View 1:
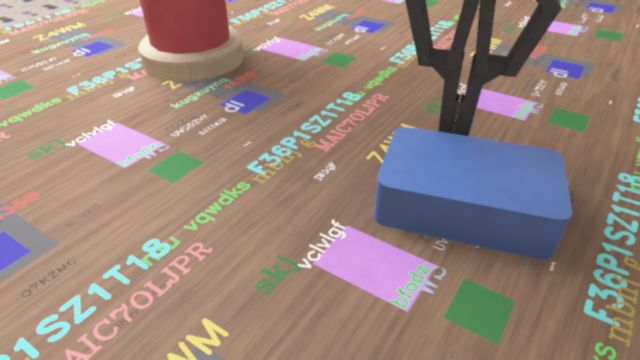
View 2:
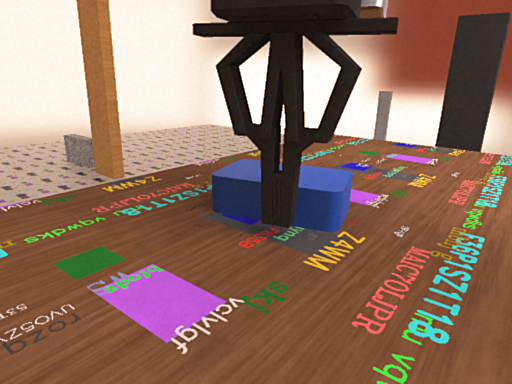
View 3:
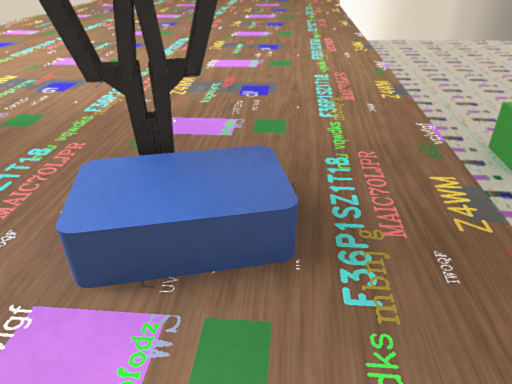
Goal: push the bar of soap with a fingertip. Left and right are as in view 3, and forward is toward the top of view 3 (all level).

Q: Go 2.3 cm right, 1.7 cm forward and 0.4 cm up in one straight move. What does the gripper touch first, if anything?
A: Nothing
